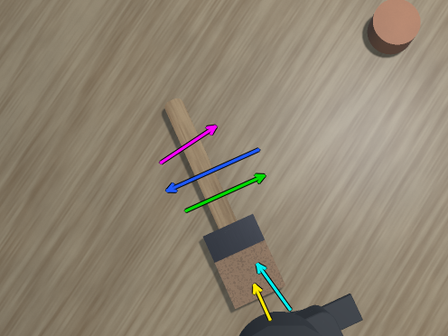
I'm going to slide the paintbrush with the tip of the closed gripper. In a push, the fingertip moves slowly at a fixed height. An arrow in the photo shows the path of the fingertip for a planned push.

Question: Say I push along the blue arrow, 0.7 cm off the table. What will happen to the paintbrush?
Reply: It slides, and turns counterclockwise by about 30° (seen from above).
